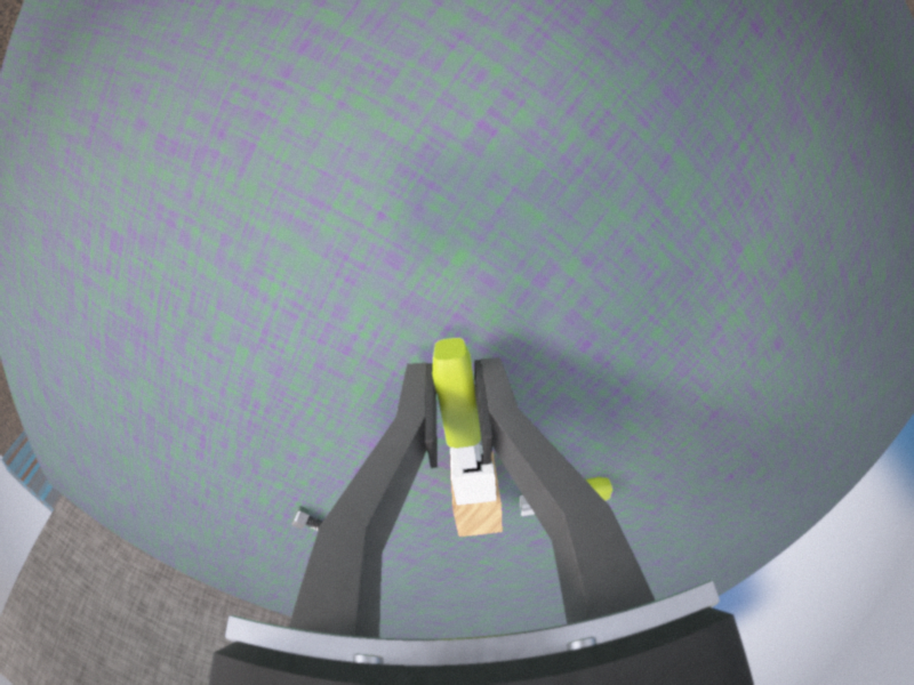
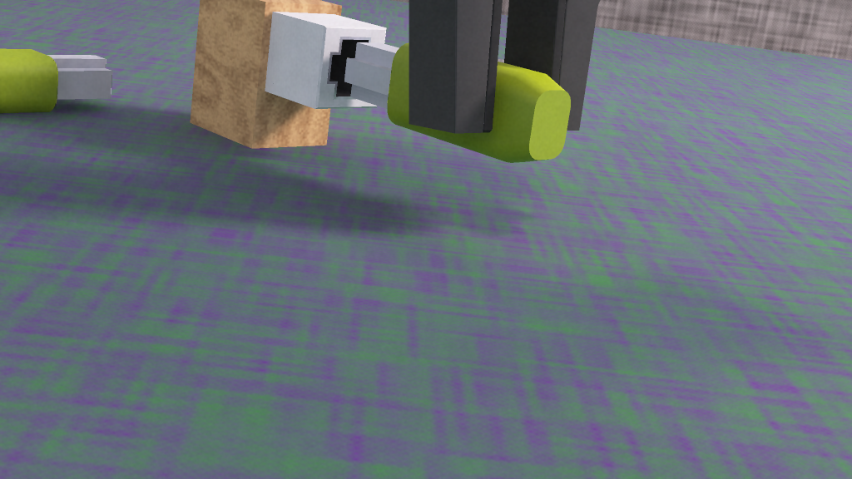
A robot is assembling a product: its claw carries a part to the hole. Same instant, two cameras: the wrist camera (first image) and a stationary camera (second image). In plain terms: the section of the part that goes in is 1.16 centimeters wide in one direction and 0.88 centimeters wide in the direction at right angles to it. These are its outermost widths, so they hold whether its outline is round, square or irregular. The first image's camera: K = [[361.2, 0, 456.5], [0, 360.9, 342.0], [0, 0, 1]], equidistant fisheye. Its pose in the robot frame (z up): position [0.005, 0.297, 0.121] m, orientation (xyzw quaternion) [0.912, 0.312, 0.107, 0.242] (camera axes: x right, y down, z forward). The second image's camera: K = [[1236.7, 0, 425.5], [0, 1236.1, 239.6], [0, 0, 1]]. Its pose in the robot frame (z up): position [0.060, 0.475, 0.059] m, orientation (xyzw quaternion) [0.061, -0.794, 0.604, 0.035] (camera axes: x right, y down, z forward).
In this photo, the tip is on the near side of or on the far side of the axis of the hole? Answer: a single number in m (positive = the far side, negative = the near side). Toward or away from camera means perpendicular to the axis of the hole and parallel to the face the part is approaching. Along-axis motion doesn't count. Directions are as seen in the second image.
+0.0015

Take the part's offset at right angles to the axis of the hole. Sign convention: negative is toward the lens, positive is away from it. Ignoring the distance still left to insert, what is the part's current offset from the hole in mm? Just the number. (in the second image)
1.5

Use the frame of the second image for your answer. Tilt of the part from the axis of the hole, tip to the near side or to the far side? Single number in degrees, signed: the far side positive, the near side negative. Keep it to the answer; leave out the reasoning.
-1

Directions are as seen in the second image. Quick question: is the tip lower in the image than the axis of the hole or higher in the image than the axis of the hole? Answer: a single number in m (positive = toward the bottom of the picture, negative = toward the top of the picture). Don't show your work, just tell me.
-0.0005

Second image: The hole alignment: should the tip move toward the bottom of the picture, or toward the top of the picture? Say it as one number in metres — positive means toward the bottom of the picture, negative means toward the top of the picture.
+0.0005
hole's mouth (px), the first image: [471, 460]
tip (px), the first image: [467, 457]
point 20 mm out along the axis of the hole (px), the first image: [467, 427]
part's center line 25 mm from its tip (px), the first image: [460, 413]
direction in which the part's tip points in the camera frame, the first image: [0.12, 0.85, 0.51]
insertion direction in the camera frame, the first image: [0.11, 0.85, 0.51]
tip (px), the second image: [364, 69]
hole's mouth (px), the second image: [352, 68]
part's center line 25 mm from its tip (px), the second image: [445, 93]
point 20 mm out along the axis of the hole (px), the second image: [413, 87]
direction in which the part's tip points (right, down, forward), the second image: [-0.67, -0.29, 0.69]
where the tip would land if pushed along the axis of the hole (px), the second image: [358, 67]
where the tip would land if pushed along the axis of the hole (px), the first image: [467, 461]
